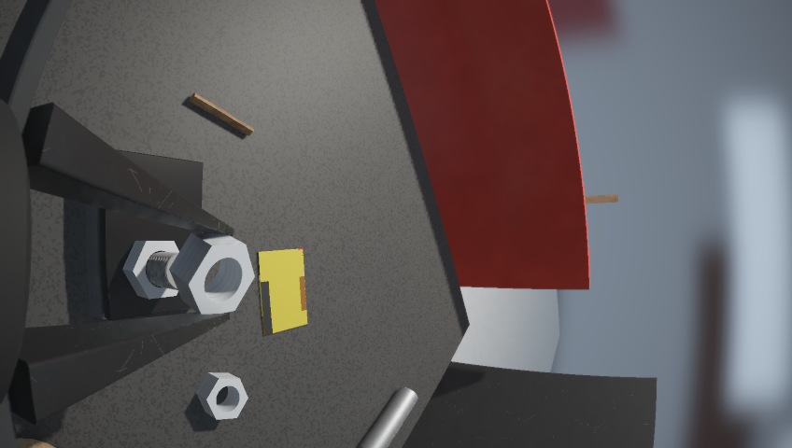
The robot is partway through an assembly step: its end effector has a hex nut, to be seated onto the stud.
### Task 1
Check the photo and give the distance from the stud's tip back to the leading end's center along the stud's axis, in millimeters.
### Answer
27.5 mm

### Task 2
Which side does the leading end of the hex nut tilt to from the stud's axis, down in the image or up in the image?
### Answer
Up

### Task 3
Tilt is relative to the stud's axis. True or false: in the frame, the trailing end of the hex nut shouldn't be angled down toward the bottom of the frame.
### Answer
True

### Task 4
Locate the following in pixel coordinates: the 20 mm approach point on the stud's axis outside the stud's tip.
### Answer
[201, 274]

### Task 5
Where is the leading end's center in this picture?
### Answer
[202, 266]

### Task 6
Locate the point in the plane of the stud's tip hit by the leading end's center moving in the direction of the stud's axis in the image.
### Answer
[174, 263]

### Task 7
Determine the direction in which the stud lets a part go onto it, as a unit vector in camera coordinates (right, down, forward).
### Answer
[-0.89, 0.04, 0.46]

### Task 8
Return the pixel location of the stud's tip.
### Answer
[181, 271]

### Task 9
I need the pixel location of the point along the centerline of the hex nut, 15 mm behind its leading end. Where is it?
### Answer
[221, 278]

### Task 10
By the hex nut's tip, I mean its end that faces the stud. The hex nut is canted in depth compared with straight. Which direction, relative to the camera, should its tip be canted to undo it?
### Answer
Away from the camera

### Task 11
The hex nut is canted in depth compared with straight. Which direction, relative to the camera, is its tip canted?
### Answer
Toward the camera

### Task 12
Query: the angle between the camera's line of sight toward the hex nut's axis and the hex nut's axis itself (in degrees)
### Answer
41°

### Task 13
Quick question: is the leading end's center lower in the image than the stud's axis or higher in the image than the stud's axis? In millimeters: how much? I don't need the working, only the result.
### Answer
Higher, 3.7 mm

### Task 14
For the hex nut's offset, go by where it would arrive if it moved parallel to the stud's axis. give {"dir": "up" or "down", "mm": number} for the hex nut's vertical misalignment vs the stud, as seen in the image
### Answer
{"dir": "up", "mm": 3.7}

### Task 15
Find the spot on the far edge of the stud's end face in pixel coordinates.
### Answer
[195, 273]

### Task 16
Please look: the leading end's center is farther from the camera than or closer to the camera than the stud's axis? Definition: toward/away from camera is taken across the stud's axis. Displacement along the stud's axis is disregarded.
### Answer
Closer

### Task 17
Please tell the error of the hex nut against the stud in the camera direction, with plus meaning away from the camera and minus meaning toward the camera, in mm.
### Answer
-4.7 mm

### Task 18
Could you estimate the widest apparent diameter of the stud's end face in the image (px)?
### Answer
35 px

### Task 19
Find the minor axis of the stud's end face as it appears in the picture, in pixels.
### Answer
29 px

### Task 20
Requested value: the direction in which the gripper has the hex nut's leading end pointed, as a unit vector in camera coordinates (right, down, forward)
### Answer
[-0.86, -0.29, 0.43]

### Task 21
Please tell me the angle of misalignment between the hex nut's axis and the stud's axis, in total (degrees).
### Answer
19°
